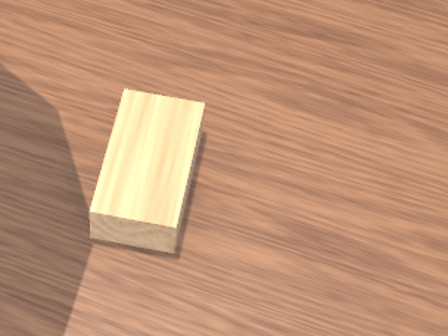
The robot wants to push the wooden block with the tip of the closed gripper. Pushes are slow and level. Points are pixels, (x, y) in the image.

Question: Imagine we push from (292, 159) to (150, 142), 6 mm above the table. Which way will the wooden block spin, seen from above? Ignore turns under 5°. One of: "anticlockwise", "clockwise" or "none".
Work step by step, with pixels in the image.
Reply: In the image, it goes mostly left.
The center of mass is at (148, 169).
The push's line passes above the center of mass.
Pushing left, above the center of mass, turns it counterclockwise.
Answer: anticlockwise
